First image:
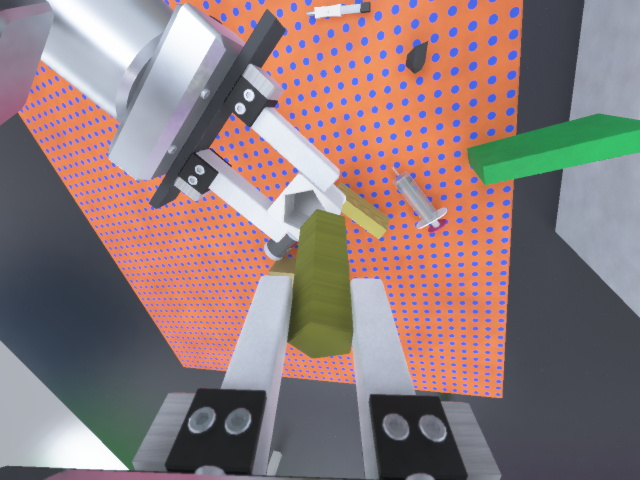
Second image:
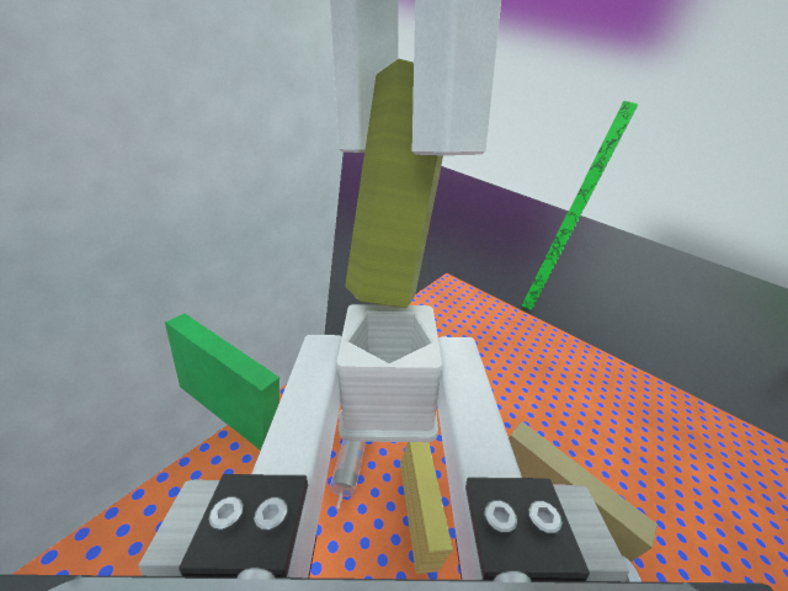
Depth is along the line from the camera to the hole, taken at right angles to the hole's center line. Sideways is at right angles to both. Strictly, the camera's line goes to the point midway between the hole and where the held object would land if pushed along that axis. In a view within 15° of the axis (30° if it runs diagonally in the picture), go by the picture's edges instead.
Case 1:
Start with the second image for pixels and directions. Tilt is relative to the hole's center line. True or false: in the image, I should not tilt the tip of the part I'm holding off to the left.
True

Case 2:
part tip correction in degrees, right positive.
9

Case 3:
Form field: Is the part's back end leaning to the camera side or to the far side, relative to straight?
The back end leans 16° to the far side.

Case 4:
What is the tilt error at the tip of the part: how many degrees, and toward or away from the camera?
16° toward the camera

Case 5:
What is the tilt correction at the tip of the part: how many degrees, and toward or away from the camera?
16° away from the camera

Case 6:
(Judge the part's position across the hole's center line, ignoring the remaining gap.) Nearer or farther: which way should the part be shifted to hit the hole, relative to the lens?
Nearer

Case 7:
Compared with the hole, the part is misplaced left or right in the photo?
Left
